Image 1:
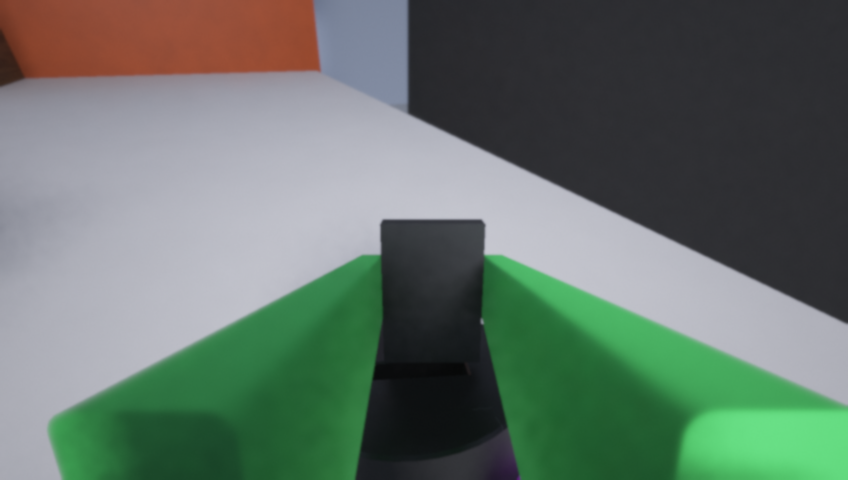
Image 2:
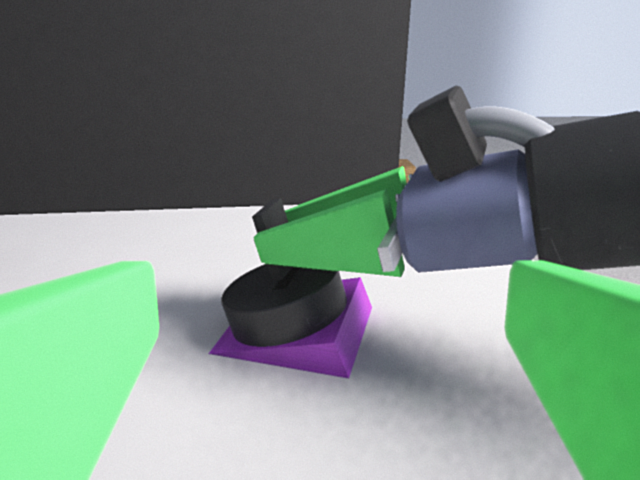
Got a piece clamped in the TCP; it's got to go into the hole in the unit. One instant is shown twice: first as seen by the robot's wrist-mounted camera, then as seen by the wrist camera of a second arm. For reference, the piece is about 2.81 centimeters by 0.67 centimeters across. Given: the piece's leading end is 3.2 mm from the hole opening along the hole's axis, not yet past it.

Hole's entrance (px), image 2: x=286, y=277
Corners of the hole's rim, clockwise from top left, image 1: x=368, y=362, x=463, y=357, x=469, y=373, x=367, y=379
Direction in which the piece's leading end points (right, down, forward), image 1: [0.00, 0.97, 0.25]

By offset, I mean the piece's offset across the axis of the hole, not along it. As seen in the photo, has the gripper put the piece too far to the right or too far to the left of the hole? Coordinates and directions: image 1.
It has put it too far to the right.

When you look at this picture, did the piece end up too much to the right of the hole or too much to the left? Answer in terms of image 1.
right
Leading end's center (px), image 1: x=431, y=356
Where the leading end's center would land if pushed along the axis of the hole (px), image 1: x=431, y=365

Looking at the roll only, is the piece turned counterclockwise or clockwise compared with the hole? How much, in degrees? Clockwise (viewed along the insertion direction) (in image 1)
Clockwise, 5°
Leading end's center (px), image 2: x=286, y=269
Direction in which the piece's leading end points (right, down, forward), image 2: [0.26, 0.91, 0.33]
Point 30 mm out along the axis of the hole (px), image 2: x=272, y=232
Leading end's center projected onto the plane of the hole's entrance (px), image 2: x=287, y=274
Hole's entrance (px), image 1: x=417, y=368

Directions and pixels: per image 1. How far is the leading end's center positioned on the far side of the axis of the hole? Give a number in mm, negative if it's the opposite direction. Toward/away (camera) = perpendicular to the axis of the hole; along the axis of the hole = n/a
1.2

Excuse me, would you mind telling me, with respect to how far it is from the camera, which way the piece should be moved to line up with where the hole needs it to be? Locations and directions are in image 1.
Nearer the camera
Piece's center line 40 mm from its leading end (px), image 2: x=267, y=209
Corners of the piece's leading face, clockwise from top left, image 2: x=290, y=260, x=299, y=259, x=282, y=279, x=272, y=280
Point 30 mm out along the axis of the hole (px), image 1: x=417, y=274

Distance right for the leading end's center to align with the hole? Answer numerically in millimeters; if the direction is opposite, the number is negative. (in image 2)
-1.1

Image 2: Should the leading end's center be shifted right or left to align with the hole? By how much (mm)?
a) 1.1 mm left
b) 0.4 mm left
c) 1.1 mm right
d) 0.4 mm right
a
